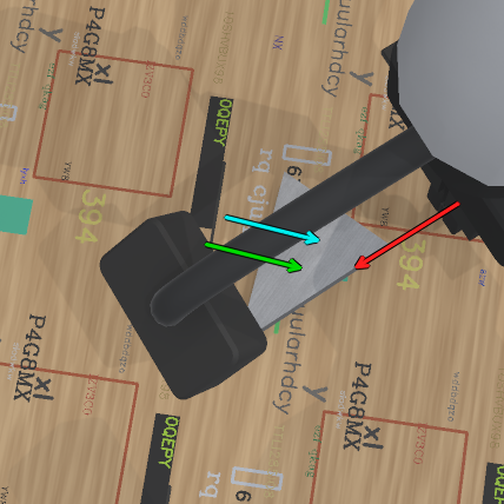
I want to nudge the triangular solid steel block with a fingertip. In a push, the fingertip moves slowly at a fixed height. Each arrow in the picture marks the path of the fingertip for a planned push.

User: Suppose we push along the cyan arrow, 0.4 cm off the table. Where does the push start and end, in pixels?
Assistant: From (226, 217) to (316, 239)

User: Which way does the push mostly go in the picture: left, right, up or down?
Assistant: right

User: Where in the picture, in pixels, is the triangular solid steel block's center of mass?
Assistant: (304, 254)

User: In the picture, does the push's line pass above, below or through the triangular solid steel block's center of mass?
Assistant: Above it

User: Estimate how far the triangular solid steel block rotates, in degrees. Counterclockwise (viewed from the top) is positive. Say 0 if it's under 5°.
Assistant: -44
